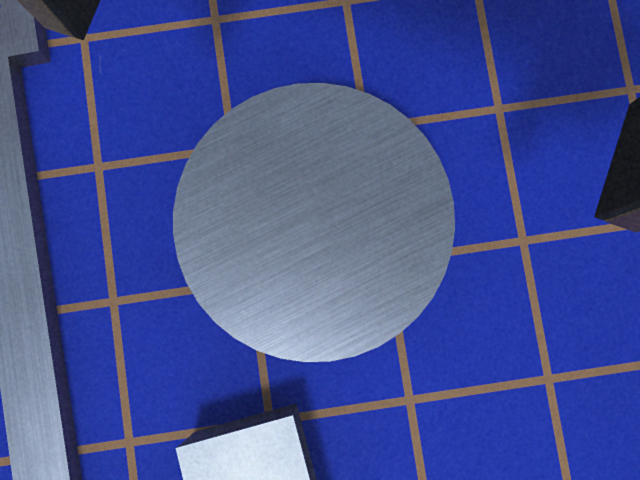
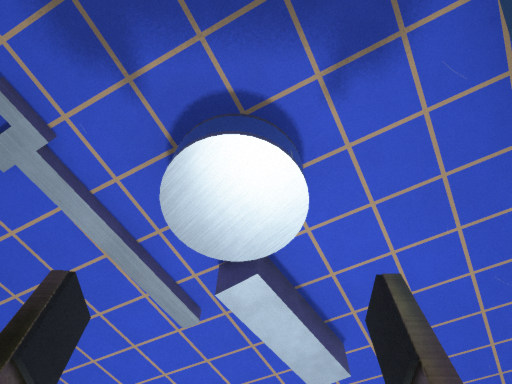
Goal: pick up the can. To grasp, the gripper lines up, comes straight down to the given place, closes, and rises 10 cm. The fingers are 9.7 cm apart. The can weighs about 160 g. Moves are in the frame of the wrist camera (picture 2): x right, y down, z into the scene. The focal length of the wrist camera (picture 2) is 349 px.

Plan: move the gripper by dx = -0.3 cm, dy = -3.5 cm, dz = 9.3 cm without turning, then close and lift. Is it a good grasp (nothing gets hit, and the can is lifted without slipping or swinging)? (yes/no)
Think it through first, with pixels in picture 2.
Open fingertips: [155, 192] and [315, 193]
Their height above the table: 2.1 cm
Way in: clear.
The fingers overlap it by 1.4 cm from their tips.
Width at the pads: 8.4 cm
Once gripped, the pads press on it head-on.
Weight: about 160 g
Center of mass: [236, 189], 0.1 cm horizontally from the middle of where it's gripped
The pads can hold that.
Answer: yes
